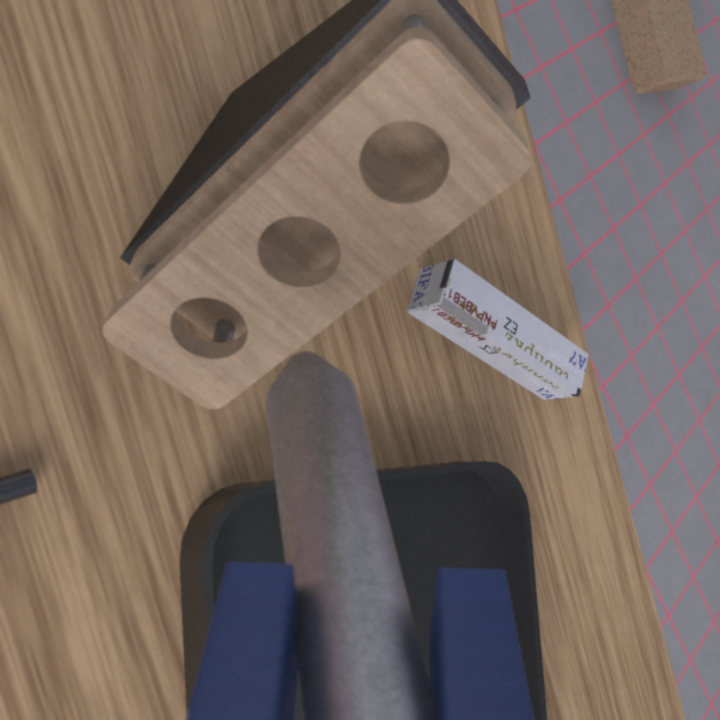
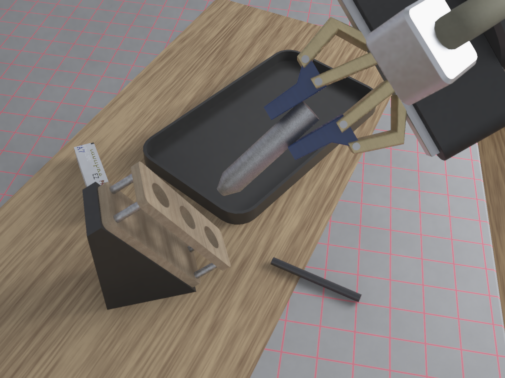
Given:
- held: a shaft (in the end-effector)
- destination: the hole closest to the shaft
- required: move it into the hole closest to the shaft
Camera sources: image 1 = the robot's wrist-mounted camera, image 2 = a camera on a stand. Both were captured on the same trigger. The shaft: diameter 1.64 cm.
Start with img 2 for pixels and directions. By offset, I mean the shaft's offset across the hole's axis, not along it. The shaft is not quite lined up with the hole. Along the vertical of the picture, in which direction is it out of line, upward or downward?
Upward
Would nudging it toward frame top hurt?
Yes
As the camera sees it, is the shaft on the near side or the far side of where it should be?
the far side
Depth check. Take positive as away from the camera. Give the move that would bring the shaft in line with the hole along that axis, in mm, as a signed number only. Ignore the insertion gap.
-8.8
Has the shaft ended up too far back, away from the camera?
Yes
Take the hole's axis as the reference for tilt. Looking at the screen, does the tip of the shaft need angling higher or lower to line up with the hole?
Higher
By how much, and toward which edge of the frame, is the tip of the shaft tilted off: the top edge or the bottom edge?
11° toward the bottom edge
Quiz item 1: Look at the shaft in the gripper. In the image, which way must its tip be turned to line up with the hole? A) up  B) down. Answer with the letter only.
A
